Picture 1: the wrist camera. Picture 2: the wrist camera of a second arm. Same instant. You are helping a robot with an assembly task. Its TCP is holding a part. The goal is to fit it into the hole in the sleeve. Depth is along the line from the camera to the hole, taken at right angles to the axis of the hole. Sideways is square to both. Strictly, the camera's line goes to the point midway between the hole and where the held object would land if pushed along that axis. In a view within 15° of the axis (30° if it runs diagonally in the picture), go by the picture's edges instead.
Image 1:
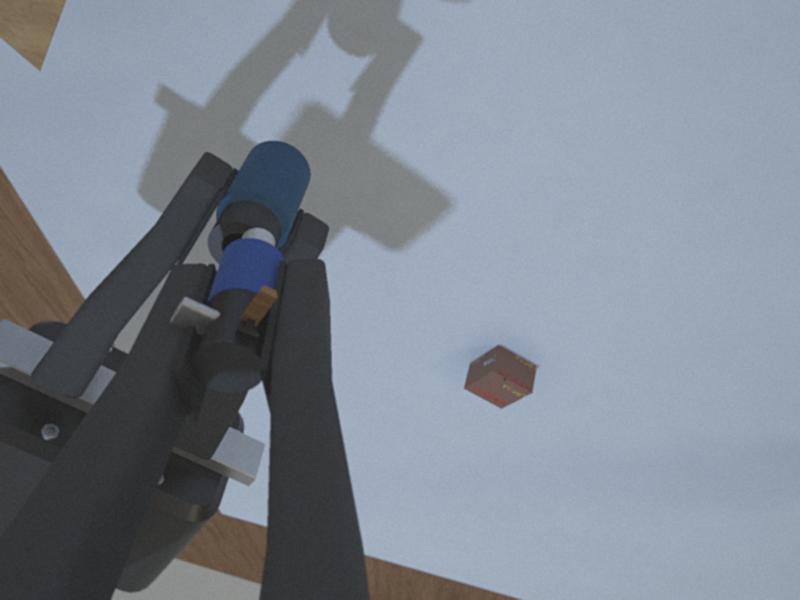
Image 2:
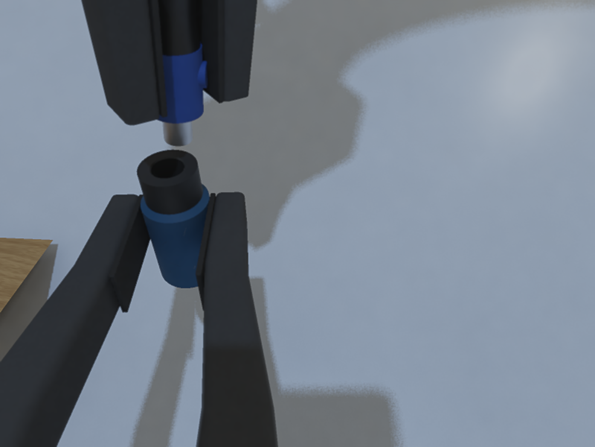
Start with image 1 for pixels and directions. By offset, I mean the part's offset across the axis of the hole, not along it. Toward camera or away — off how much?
7.3 mm toward the camera.
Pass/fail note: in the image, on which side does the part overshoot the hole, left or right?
Right
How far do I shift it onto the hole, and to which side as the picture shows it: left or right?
3.1 mm to the left
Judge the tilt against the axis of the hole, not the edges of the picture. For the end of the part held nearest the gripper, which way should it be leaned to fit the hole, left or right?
left
